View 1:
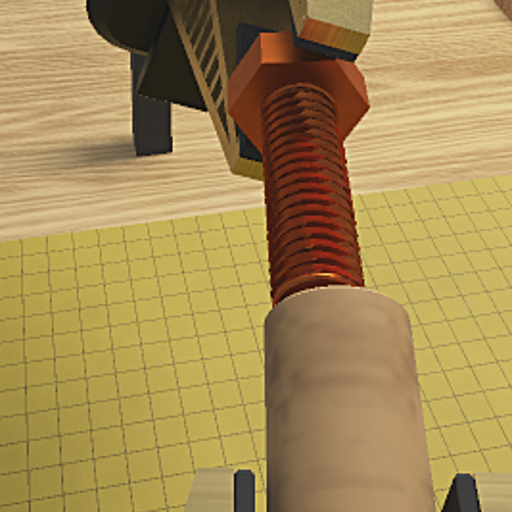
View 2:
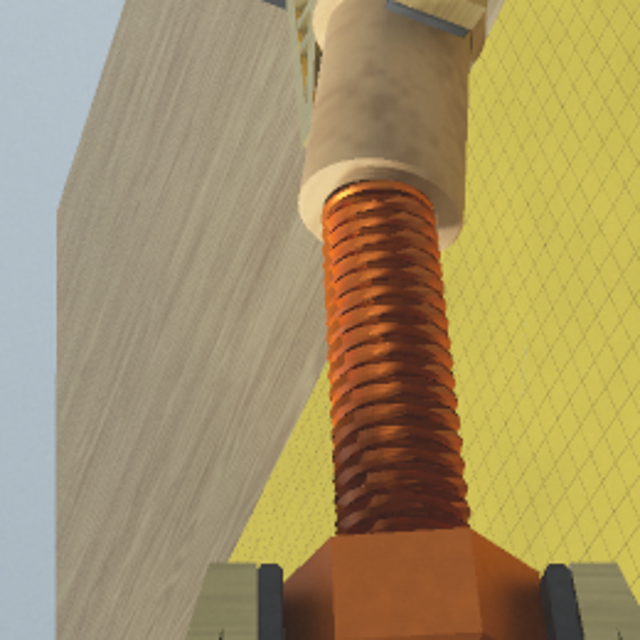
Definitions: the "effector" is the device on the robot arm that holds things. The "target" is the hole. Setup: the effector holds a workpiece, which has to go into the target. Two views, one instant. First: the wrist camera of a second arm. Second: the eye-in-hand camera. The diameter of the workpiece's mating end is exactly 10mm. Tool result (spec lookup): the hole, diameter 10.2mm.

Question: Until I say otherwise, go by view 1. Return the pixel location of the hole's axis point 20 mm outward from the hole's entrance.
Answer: [323, 158]

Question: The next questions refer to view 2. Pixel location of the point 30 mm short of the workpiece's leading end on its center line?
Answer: [408, 586]

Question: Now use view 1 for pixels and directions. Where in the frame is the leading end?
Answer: [319, 309]

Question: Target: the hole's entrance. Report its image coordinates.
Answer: [336, 322]

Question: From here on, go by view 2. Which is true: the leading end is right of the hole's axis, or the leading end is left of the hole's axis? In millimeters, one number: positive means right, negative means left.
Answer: -0.2

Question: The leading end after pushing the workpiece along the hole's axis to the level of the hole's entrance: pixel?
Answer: [378, 203]

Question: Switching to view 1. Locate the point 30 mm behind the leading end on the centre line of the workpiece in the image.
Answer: [298, 108]

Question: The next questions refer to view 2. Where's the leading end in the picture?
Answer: [377, 211]

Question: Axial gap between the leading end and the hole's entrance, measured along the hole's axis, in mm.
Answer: 0.9 mm

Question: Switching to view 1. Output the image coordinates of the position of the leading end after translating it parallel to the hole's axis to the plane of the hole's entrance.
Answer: [320, 317]

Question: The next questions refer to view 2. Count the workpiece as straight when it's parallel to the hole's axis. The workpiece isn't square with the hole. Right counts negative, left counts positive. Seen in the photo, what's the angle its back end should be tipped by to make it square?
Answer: 9°

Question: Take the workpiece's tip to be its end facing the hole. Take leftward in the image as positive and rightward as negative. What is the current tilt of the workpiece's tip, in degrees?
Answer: 9°

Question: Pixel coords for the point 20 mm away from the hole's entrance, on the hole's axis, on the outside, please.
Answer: [358, 435]

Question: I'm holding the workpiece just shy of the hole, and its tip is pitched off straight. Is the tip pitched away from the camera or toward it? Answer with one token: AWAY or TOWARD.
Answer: TOWARD

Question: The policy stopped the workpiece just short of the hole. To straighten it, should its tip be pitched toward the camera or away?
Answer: Its tip should be pitched away from the camera.

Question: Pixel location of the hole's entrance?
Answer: [380, 216]

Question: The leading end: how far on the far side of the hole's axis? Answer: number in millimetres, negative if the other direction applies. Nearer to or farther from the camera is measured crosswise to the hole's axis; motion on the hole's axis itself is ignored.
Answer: -1.9
